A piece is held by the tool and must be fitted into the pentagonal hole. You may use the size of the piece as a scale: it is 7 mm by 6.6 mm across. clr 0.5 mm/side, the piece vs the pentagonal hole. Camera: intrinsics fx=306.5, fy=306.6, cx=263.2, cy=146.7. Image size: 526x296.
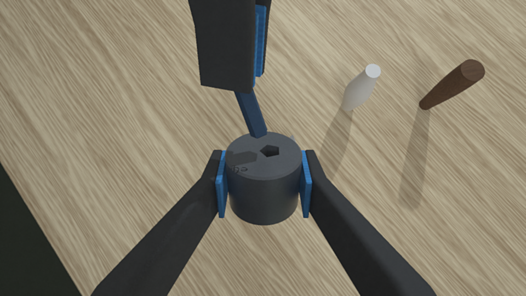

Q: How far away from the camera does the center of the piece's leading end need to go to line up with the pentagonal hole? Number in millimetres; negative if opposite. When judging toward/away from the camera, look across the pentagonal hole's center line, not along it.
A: 0.5

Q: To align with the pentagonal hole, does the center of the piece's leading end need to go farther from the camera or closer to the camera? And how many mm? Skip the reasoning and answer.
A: 0.5 mm farther

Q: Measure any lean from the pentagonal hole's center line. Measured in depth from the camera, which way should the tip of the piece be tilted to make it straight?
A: Away from the camera

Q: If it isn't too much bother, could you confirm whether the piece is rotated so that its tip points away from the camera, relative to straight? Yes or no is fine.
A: No

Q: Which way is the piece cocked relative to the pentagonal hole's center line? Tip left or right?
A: right

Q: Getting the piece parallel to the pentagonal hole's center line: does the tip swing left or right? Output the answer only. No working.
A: left
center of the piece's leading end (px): (260, 134)
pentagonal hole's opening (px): (270, 150)
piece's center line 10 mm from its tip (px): (251, 111)
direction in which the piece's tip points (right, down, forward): [0.31, 0.84, 0.45]
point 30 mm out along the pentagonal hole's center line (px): (271, 80)
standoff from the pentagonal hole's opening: 8.2 mm
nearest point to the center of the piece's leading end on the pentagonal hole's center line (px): (270, 133)
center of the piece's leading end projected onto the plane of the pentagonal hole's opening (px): (260, 151)
